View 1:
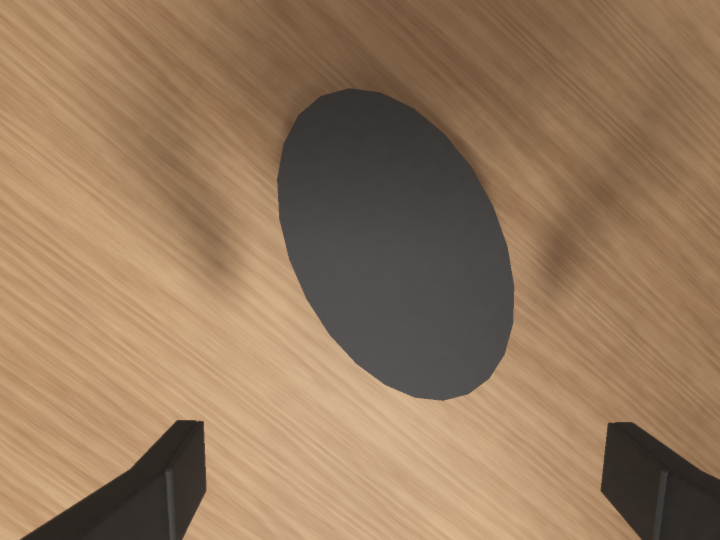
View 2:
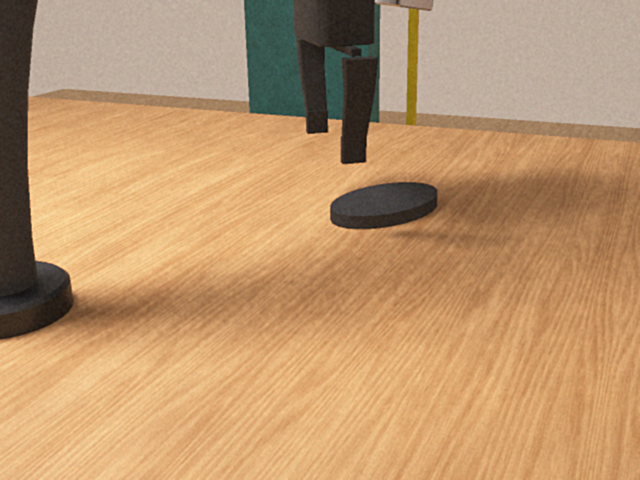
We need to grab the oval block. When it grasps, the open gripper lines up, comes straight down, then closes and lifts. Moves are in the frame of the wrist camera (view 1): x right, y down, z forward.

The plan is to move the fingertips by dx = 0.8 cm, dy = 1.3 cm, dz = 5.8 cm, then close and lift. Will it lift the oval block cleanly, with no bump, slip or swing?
No

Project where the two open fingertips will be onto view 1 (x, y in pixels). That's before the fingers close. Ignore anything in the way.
(275, 426) and (544, 428)

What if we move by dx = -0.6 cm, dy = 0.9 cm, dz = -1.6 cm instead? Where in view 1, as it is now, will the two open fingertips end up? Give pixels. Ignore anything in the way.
(154, 524) and (613, 524)

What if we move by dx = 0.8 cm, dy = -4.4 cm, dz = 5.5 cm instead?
(275, 282) and (548, 285)

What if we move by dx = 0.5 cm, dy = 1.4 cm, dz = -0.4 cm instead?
(218, 517) and (630, 517)

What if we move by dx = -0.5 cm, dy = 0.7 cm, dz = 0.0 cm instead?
(187, 481) and (585, 482)

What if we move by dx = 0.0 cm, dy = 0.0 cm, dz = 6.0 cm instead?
(256, 393) and (523, 395)
